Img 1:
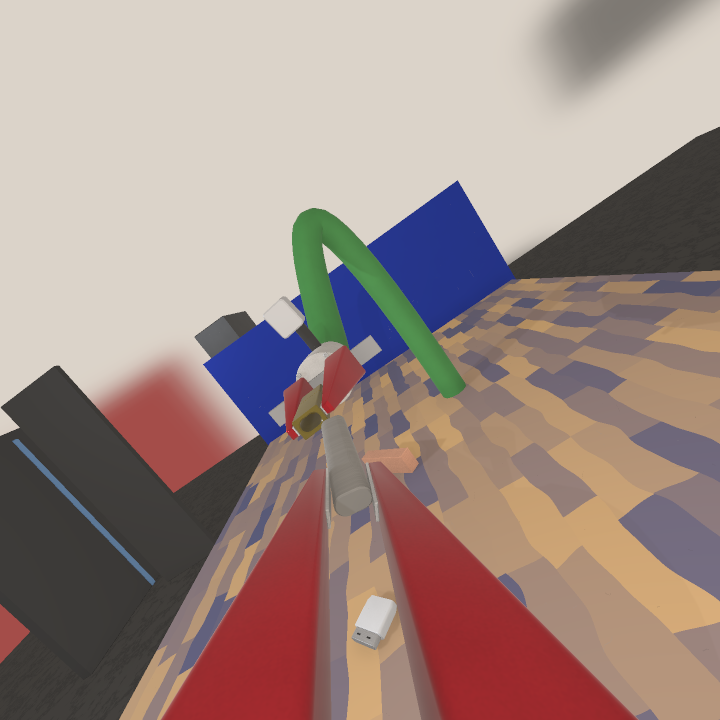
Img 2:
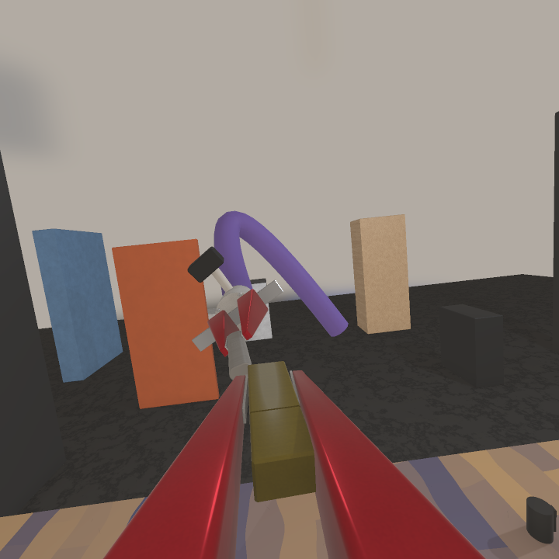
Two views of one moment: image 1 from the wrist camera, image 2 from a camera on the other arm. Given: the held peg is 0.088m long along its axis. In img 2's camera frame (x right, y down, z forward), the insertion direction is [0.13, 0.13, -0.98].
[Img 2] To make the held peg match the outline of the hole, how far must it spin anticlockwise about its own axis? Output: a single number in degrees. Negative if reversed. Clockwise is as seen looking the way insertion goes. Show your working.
Across its tip, its midline runs from (230, 376) to (251, 367)
Matched to the hole, that would run from (230, 373) to (252, 370)
So it's rolled about 16° clockwise
Answer: 16
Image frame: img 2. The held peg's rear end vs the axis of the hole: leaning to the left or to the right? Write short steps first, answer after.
Tip at (241, 372)
50 mm back along its center line: (237, 348)
If it were straight, that would be at (241, 343)
The difference has a component of 4.3 px to the left
At about 1.26 px/mm, that's 4.3 / 1.26 = 3.4 mm
Its rear end leans asin(3.4 / 50) = 4° that way, so its tip points to the right
Answer: Left
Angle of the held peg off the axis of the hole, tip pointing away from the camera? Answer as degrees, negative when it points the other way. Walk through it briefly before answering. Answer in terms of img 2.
Tip at (241, 372)
50 mm back along its center line: (237, 348)
If it were straight, that would be at (241, 343)
The difference has a component of 4.3 px further from the camera
At about 1.19 px/mm, that's 4.3 / 1.19 = 3.6 mm
Its rear end leans asin(3.6 / 50) = 4° that way, so its tip points nearer to the camera
Answer: -4
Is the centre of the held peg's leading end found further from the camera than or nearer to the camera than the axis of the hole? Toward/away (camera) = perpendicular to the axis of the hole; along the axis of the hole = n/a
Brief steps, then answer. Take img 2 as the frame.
Img 2: tip at (241, 372), hole at (266, 375)
Img 1: tip at (333, 424), hole at (310, 422)
Let g be the gap along the axis, d the offset away from img 2's camera, and s the offset to the right in img 2
s ≈ -15.0 mm
In img 2 it looks 5.2 mm out along the axis: 0.45 g - 0.89 d - 0.09 s = 5.2
In img 1 it looks -2.1 mm out along the axis: 0.31 g + 0.6 d + 0.74 s = -2.1
Solving: g = 18.9 mm, d = 5.2 mm
Answer: Further
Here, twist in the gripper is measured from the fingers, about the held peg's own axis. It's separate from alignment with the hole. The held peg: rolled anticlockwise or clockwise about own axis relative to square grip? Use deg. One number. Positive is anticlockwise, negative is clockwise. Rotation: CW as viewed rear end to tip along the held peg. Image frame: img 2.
16
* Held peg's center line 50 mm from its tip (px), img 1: (342, 458)
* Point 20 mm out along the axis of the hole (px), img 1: (308, 432)
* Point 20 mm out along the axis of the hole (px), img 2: (264, 360)
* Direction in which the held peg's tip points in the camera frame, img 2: [0.20, 0.05, -0.98]
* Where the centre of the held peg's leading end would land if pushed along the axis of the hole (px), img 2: (241, 387)
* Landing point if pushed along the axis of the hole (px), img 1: (333, 415)
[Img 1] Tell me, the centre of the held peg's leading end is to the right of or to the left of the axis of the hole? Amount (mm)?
Right, 14.2 mm
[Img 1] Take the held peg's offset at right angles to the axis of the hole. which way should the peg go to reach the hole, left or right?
left
